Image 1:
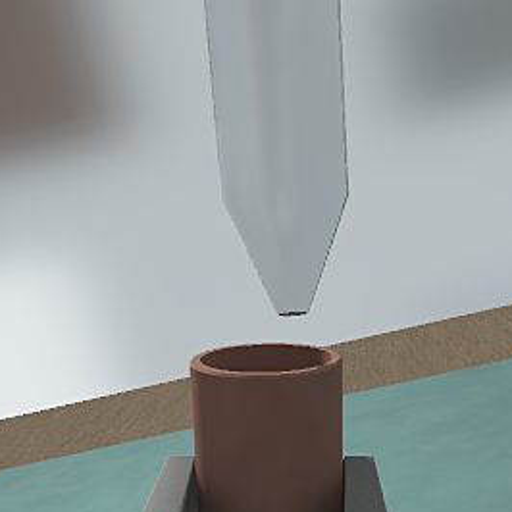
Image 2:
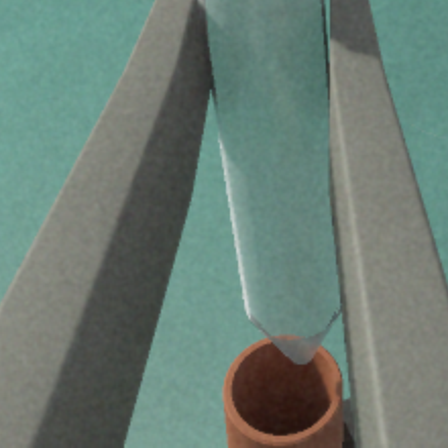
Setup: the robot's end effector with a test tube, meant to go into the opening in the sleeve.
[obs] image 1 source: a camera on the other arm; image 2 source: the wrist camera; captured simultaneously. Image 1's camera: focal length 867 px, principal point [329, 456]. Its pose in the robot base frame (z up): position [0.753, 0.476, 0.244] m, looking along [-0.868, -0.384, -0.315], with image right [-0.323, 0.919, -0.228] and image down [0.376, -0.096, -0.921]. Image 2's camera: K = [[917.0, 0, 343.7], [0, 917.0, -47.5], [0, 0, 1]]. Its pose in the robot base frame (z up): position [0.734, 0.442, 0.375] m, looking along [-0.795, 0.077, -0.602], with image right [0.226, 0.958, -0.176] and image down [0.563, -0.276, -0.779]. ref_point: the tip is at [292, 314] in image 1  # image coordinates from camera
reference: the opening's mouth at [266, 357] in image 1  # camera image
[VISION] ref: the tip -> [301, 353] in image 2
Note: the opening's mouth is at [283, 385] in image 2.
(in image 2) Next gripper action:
Swing the test tube's tail end 3.3° to the right, pivoting on its tip. Shift the test tube 3.4 mm to the left and 1.8 mm toward the viewer. Then guide it straight in.
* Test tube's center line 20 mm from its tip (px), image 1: [282, 160]
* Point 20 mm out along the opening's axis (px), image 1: [261, 208]
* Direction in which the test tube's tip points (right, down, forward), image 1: [0.05, 0.96, 0.29]
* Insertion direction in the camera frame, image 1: [0.01, 0.95, 0.32]
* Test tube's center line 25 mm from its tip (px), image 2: [290, 254]
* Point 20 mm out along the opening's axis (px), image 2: [280, 311]
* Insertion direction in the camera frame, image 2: [-0.01, 0.86, 0.51]
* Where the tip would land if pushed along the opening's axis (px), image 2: [302, 375]
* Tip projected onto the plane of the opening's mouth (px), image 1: [293, 357]

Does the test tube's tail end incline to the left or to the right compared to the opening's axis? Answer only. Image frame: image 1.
Left

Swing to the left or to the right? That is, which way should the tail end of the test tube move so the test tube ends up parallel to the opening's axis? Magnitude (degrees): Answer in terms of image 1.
2.5° right

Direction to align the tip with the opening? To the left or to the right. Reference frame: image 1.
Left

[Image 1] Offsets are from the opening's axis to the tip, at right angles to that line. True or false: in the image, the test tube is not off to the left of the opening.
True
